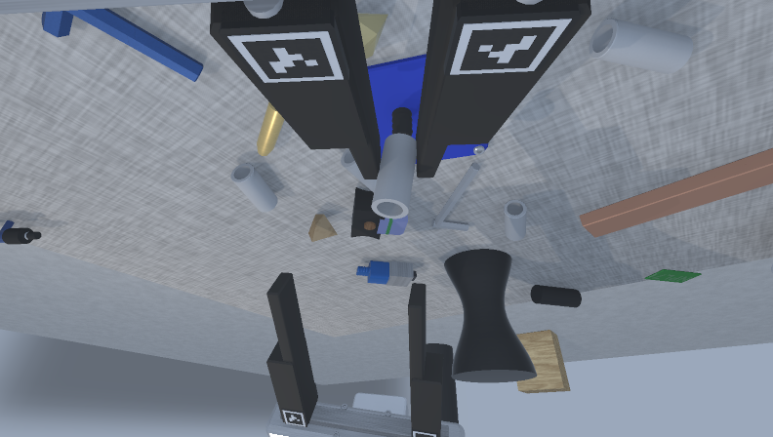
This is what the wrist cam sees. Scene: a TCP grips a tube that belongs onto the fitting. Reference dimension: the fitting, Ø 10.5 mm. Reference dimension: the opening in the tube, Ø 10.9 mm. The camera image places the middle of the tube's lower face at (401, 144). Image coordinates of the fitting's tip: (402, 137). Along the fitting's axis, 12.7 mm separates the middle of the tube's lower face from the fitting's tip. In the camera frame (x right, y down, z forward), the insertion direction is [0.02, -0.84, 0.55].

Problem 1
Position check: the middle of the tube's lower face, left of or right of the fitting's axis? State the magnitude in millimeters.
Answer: left, 1 mm

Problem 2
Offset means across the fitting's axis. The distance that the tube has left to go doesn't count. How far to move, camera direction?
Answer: 9 mm away from the camera.

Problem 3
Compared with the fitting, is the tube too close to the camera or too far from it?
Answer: Too close

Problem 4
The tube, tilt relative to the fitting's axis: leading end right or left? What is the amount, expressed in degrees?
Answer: right, 9°

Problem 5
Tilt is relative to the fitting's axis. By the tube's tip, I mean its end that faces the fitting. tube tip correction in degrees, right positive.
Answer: -9
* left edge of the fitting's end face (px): (394, 138)
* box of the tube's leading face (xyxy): [384, 132, 417, 155]
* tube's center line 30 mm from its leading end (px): (391, 198)
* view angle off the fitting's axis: 47°
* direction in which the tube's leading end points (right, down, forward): [0.16, -0.84, 0.52]
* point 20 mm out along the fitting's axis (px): (403, 168)
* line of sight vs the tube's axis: 49°
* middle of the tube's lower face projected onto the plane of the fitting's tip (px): (400, 124)
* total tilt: 9°
